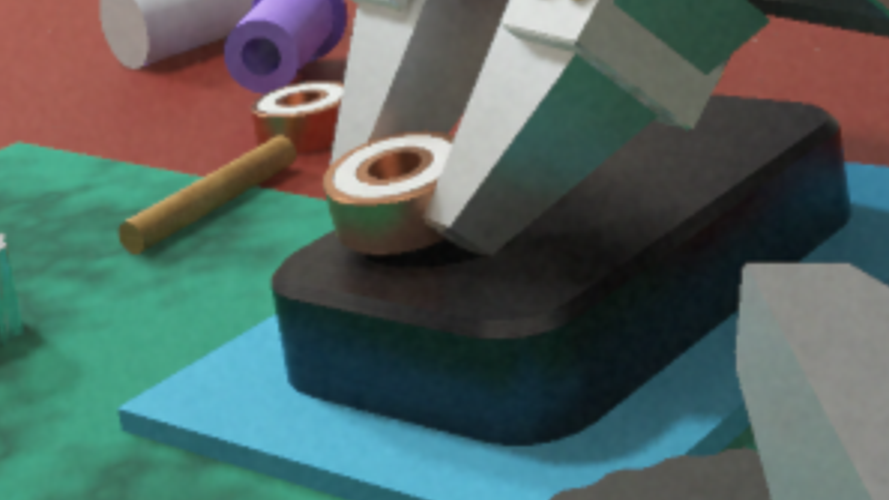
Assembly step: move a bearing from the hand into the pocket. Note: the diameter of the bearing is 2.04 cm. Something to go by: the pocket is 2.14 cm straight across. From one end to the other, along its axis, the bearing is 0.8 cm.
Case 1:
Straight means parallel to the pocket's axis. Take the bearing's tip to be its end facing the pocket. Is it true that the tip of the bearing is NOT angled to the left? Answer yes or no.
yes
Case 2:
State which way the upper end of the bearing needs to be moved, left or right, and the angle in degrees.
Right, 4 degrees
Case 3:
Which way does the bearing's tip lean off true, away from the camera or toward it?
Away
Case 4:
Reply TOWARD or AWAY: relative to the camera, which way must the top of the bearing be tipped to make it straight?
AWAY
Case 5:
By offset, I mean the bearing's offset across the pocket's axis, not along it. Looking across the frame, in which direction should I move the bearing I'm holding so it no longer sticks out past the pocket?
To the right.
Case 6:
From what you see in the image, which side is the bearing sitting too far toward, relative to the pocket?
The left
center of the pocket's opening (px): (439, 234)
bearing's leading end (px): (407, 214)
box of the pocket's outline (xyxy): [362, 204, 516, 266]
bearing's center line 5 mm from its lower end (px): (398, 182)
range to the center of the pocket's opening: 27.0 cm
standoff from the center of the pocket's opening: 3.2 mm
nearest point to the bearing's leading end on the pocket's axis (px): (435, 211)
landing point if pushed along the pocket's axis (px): (410, 237)
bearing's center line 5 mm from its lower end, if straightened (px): (401, 180)
